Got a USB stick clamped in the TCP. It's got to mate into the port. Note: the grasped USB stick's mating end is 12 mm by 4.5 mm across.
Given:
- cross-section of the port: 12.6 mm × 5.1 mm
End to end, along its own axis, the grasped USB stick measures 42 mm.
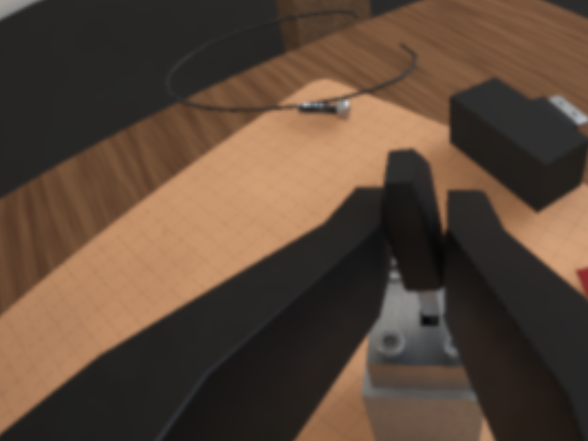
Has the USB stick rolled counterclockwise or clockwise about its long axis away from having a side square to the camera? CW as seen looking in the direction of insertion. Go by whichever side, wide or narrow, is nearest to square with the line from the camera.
Clockwise
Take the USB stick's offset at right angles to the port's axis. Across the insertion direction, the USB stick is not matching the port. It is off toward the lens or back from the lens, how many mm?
Toward the lens, 2 mm.
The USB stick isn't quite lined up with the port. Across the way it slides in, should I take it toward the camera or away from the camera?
away
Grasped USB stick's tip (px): (433, 295)
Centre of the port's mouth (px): (430, 305)
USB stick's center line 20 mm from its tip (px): (419, 242)
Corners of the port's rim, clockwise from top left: (421, 286), (440, 286), (439, 326), (419, 325)
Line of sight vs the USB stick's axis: 36°
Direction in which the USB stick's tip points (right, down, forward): [0.15, 0.72, 0.68]
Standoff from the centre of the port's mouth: 8 mm
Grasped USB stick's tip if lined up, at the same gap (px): (429, 288)
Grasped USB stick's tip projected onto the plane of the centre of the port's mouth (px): (433, 312)
